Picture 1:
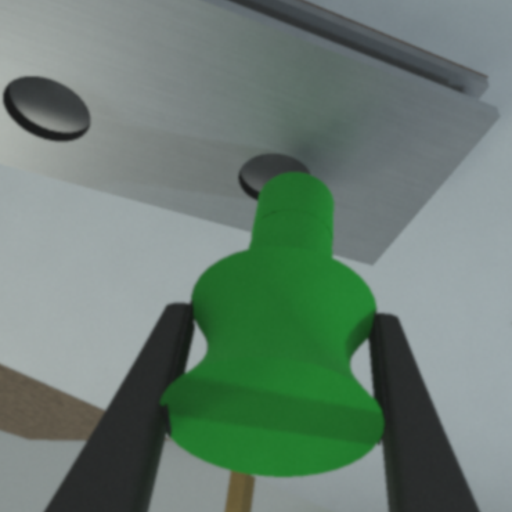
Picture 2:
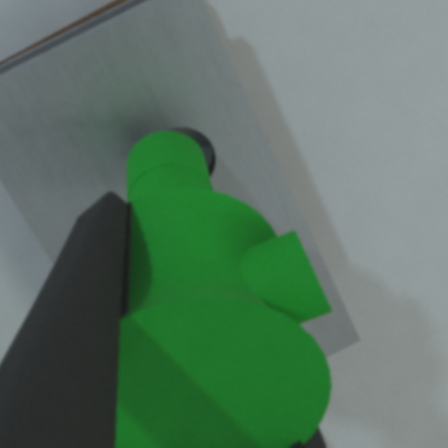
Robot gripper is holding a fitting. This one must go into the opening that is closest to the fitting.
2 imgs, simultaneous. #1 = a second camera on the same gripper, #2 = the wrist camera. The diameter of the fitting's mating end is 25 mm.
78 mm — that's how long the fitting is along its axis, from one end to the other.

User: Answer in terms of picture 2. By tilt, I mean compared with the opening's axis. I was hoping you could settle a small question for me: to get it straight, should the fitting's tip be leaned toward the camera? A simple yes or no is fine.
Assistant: No

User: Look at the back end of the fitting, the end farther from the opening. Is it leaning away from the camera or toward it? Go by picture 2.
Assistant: Away

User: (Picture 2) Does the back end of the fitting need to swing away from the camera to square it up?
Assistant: No

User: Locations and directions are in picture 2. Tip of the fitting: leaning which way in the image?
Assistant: Right

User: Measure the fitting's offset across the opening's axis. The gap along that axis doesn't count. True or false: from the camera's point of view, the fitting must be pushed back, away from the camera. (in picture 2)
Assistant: True

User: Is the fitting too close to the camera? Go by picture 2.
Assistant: Yes.

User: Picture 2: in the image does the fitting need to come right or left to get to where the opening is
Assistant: right

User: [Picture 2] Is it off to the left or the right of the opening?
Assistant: left
